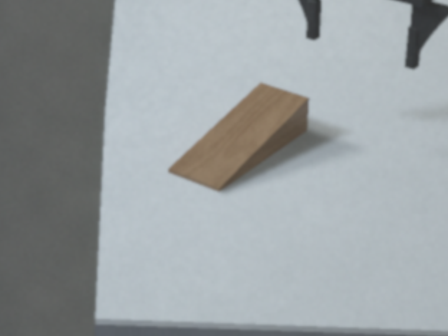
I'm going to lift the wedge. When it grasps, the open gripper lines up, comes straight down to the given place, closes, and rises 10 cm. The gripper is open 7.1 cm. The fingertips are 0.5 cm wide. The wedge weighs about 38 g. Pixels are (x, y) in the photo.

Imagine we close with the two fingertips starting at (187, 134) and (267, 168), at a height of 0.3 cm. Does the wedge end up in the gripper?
Yes
